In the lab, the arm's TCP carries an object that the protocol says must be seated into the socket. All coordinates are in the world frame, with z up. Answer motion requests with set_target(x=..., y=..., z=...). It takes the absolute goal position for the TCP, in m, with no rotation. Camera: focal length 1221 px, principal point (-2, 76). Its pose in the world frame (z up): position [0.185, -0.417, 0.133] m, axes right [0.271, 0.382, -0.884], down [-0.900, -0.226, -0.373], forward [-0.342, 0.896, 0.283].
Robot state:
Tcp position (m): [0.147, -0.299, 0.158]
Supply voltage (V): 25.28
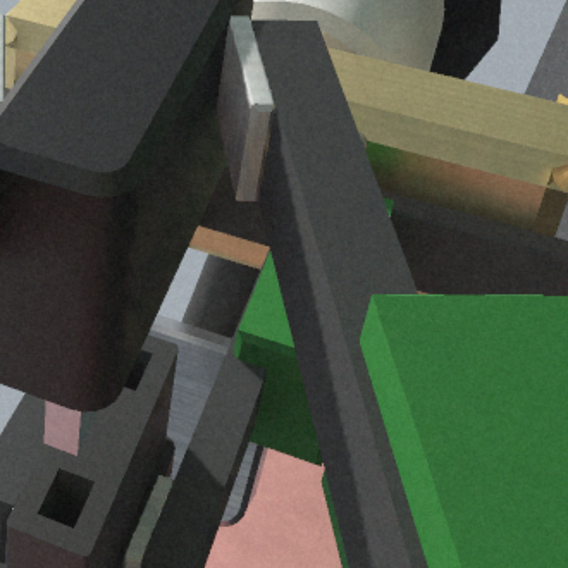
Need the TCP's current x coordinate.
0.147
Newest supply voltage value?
25.28 V
